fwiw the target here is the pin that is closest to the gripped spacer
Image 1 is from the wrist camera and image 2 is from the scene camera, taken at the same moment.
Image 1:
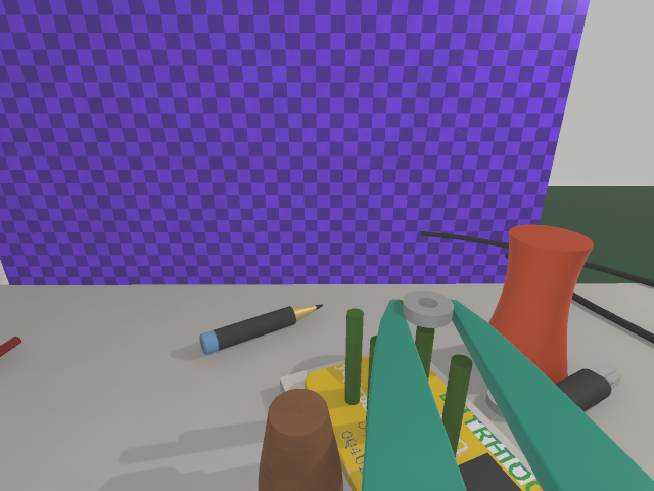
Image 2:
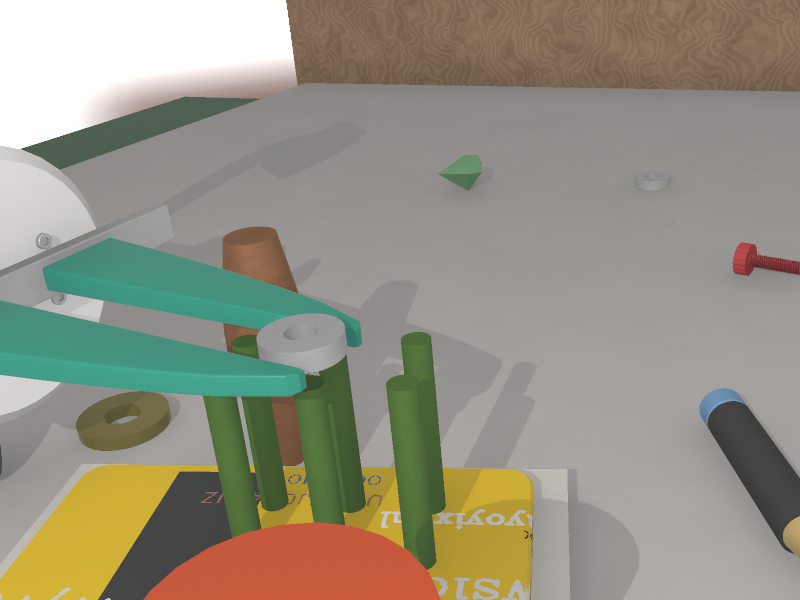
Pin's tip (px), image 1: (425,328)
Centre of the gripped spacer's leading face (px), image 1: (426,314)
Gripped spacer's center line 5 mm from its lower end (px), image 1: (427,304)
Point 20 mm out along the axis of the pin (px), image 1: (430,287)
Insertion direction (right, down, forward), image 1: [0.00, 0.92, 0.38]
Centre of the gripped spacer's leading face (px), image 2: (304,354)
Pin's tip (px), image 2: (308,383)
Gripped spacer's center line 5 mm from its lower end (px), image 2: (301,335)
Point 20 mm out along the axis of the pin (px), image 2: (296,305)
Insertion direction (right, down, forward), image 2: [0.09, 0.91, 0.40]
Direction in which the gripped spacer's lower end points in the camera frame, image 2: [0.09, 0.91, 0.40]
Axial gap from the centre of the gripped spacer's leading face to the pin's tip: 7.3 mm
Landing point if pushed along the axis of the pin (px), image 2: (308,381)
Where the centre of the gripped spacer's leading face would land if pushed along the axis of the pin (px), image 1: (424,329)
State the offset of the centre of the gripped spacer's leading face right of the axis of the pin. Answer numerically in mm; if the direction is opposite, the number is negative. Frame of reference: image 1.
-0.4
